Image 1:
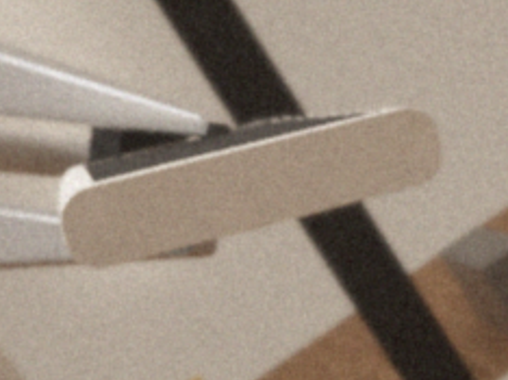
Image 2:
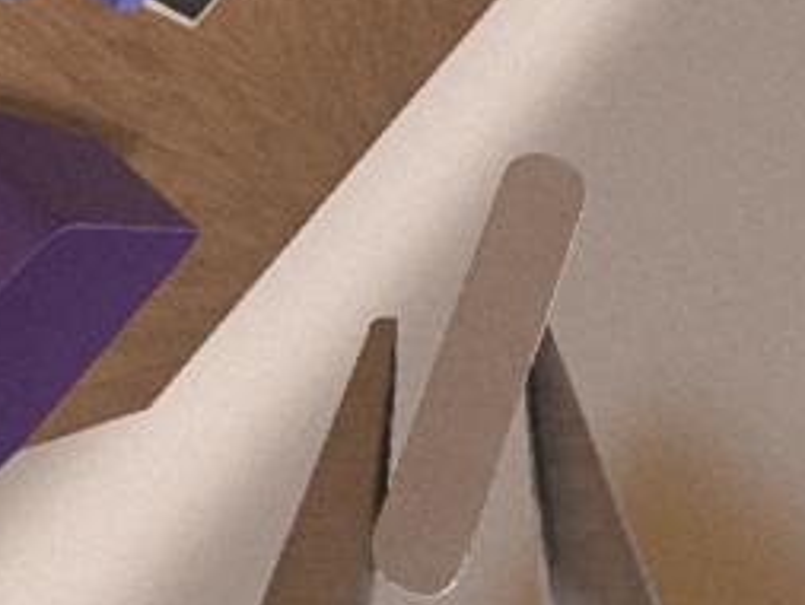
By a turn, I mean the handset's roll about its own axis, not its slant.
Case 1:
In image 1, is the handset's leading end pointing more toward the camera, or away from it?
toward
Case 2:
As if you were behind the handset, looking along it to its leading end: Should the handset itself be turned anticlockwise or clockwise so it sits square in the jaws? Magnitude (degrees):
21° anticlockwise
